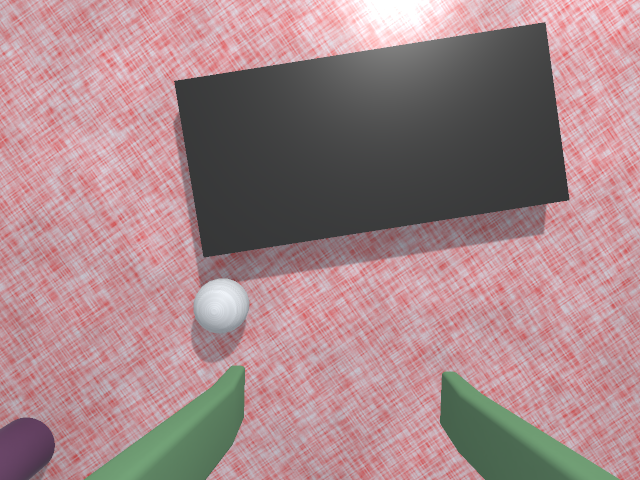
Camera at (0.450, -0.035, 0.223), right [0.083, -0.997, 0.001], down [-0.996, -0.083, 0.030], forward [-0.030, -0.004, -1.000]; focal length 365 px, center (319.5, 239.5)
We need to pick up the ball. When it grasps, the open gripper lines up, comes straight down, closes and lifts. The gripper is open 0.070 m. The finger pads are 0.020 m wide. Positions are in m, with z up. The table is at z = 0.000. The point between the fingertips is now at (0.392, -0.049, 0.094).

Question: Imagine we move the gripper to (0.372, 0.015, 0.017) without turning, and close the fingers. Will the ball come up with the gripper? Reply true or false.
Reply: false

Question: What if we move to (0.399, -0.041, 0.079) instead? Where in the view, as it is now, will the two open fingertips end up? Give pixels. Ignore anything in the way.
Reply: (235, 355) and (410, 360)

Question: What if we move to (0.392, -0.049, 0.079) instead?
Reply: (252, 376) and (428, 381)
